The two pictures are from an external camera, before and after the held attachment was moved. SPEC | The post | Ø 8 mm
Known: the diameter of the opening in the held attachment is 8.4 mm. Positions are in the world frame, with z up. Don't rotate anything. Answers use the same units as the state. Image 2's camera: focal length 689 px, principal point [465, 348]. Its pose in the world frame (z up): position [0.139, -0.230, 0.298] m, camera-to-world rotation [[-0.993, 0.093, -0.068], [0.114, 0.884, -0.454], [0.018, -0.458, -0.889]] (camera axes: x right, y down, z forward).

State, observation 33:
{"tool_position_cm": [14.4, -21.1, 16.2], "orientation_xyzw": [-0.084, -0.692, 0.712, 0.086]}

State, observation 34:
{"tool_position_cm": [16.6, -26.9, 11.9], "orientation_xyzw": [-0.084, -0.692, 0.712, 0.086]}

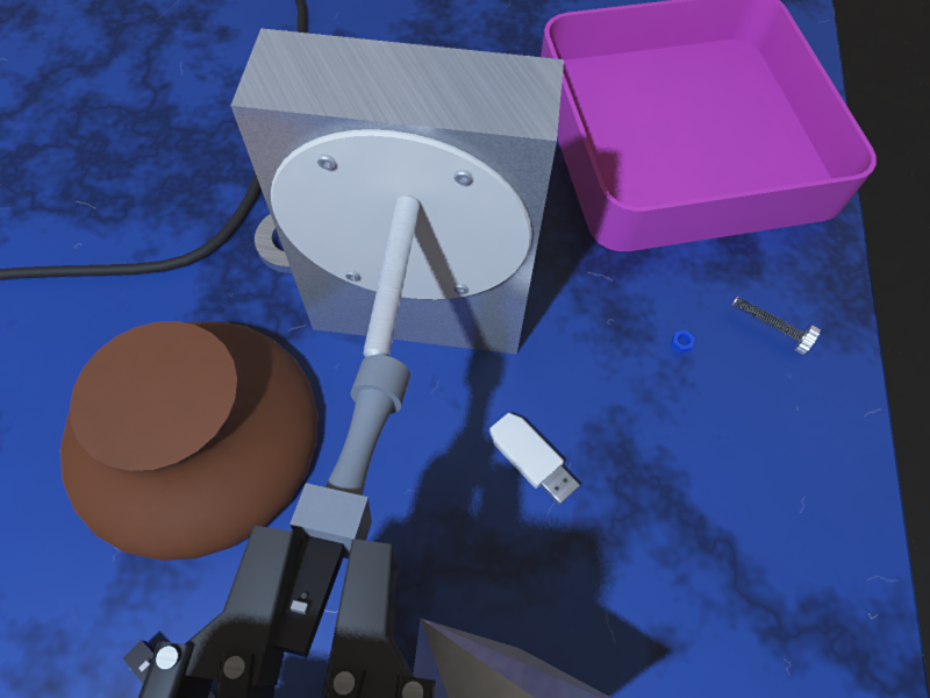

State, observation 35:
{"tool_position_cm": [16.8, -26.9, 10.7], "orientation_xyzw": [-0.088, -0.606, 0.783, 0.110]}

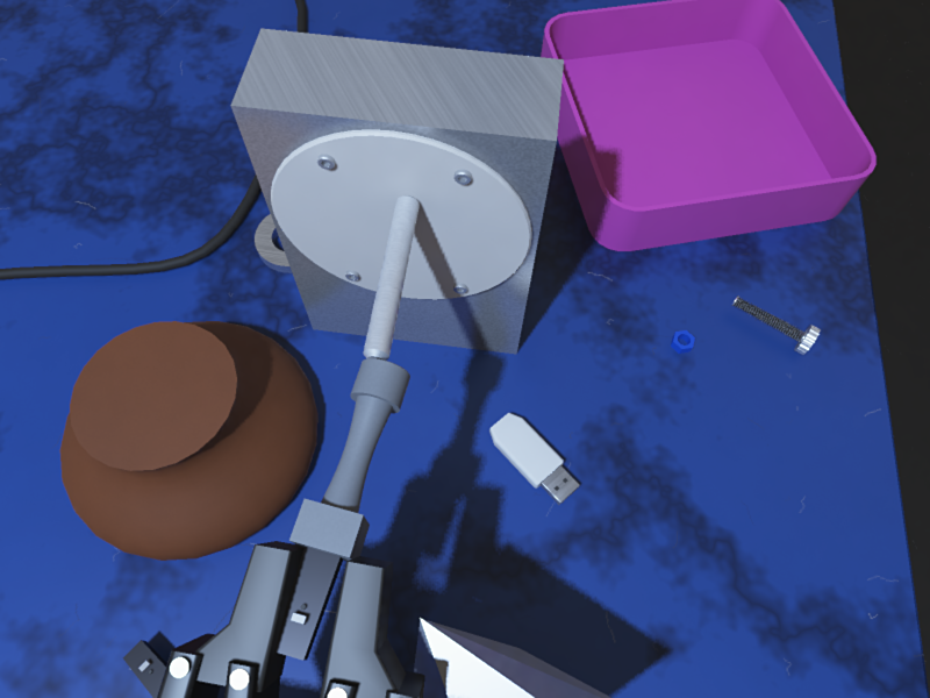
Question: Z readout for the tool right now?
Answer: 10.7 cm
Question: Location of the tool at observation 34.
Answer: [16.6, -26.9, 11.9]
